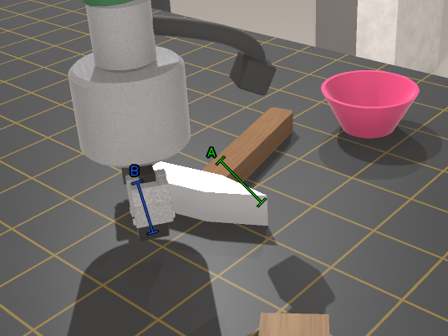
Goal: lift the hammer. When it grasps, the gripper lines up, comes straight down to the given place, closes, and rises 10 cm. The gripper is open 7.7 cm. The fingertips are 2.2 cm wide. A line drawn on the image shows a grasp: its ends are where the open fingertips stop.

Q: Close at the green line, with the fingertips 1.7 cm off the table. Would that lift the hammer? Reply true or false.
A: false
